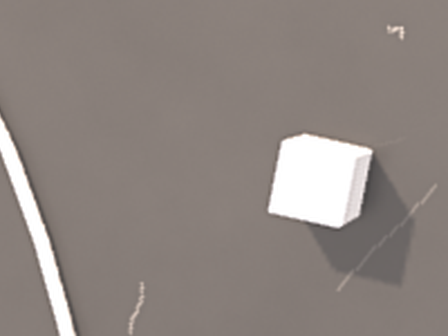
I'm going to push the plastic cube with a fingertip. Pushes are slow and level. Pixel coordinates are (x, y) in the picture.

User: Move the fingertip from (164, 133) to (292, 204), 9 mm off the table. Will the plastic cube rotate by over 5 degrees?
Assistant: Yes.
